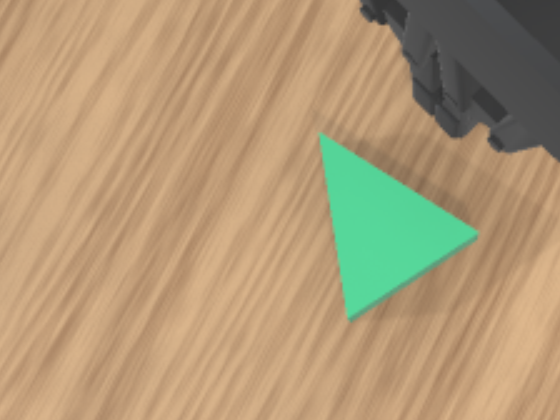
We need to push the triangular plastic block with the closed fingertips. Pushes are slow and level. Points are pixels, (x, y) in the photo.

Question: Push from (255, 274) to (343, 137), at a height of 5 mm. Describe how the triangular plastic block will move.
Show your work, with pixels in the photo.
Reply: In the photo, it goes mostly up.
The center of mass is at (382, 230).
The push's line passes left of the center of mass.
Pushing up, left of the center of mass, turns it clockwise.
Answer: It slides, and turns clockwise by about 30° (seen from above).
